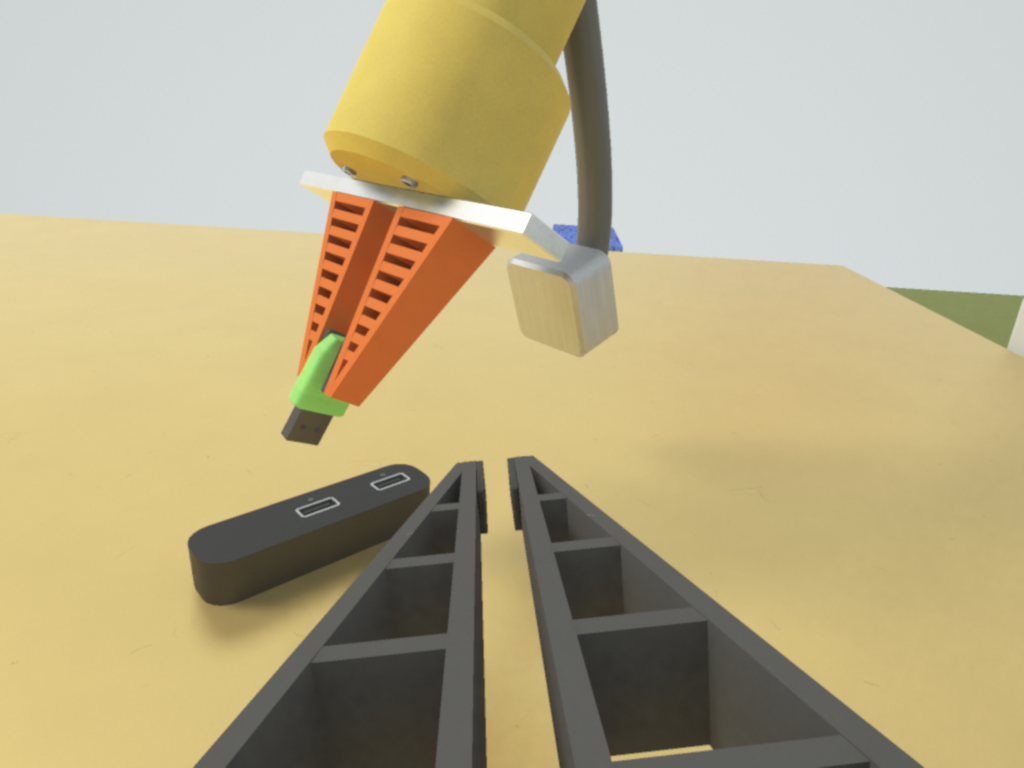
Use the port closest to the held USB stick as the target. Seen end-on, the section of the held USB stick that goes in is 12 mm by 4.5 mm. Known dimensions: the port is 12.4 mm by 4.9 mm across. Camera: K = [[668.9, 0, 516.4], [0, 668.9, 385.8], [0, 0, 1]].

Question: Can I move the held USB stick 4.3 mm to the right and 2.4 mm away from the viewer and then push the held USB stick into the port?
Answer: Not yet. Tilt the held USB stick's rear end 29° to the left, pivoting on its bottom. Then make that move, and guide it straight in.

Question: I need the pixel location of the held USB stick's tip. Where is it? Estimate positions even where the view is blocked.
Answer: (299, 439)

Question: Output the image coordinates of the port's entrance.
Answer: (317, 507)

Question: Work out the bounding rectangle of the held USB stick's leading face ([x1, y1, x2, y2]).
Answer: [280, 433, 318, 446]

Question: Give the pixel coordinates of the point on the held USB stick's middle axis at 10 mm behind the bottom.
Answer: (313, 413)

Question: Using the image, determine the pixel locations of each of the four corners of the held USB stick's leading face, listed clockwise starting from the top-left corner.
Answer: (280, 433), (312, 438), (318, 446), (285, 440)

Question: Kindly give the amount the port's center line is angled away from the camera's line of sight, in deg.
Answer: 59

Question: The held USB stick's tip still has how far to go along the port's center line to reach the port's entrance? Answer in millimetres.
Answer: 27.1 mm

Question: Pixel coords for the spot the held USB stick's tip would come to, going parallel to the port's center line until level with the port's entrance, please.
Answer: (304, 512)

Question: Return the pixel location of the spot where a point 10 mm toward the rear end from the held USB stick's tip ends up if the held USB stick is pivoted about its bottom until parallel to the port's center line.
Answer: (297, 411)

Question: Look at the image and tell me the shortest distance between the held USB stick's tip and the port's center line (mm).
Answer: 4.9
